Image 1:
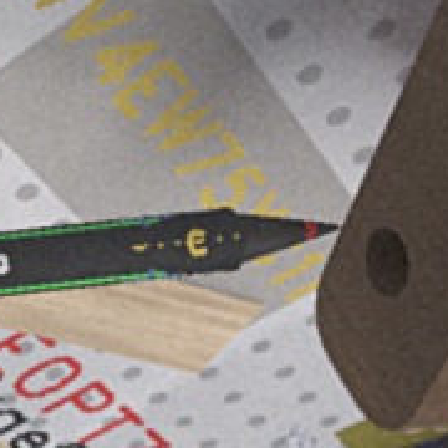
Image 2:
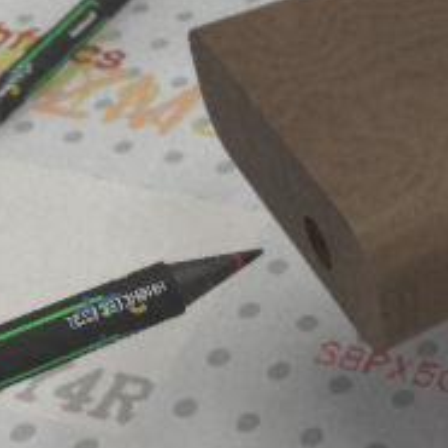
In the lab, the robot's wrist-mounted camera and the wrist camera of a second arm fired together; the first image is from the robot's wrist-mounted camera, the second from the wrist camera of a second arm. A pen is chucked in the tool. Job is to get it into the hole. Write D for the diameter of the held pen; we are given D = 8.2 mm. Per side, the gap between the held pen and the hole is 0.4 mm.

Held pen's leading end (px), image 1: (338, 227)
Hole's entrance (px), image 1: (386, 262)
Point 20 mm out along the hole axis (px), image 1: (226, 273)
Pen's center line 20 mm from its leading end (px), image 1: (178, 244)
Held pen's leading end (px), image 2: (262, 250)
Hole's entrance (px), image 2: (317, 242)
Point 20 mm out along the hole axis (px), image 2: (185, 299)
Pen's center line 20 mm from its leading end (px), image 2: (128, 305)
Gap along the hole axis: 7 mm
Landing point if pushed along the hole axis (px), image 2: (305, 232)
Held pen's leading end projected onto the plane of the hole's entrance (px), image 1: (392, 223)
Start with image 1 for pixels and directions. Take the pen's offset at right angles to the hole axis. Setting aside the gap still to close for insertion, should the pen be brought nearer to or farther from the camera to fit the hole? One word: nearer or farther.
farther
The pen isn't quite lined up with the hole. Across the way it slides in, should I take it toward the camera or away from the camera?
away
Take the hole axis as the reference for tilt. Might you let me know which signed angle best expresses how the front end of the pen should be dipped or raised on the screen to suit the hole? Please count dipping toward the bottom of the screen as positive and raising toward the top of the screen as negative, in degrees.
+2°
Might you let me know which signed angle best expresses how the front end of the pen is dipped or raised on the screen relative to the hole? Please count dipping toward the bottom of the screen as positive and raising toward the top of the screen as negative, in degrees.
-2°
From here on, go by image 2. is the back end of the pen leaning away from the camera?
no
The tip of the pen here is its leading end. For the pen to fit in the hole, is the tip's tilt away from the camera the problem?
Yes
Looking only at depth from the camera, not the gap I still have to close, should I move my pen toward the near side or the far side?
Toward the near side.
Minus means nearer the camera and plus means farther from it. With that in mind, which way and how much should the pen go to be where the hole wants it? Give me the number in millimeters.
-5 mm
